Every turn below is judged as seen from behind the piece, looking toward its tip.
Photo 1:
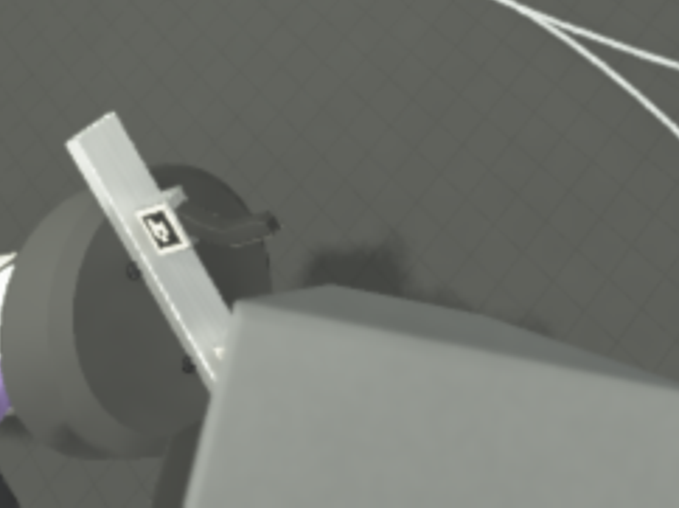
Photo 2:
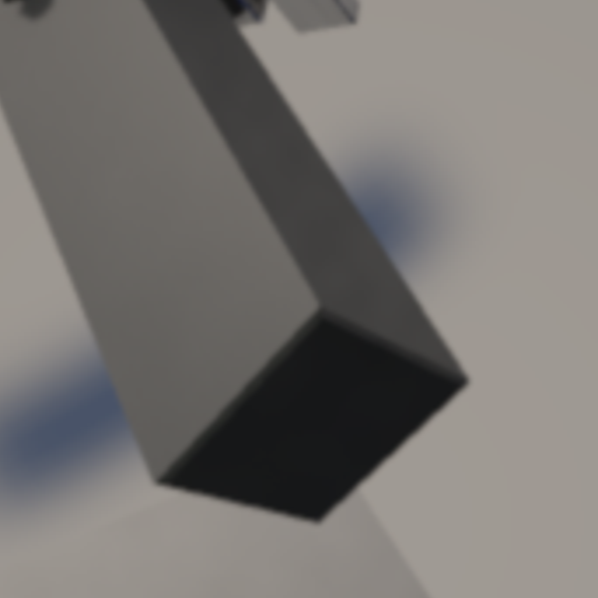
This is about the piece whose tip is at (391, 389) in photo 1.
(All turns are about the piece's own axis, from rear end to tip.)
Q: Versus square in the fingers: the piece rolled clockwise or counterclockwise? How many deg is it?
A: Clockwise, 10 deg
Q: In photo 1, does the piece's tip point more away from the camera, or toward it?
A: Away
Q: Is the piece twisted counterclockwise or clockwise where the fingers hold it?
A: Clockwise
